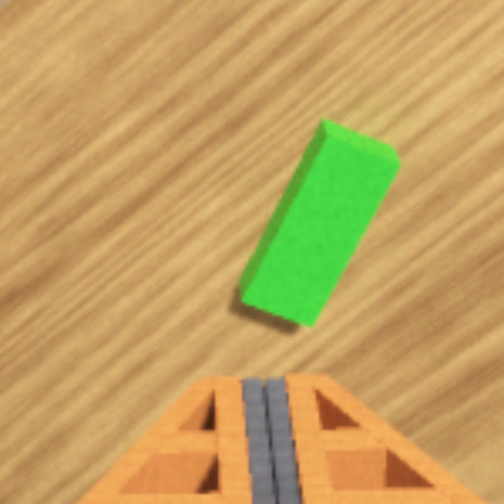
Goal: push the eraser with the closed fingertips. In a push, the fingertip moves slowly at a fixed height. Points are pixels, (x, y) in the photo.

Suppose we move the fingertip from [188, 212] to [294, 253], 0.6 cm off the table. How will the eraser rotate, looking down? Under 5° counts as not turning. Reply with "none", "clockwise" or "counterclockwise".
counterclockwise
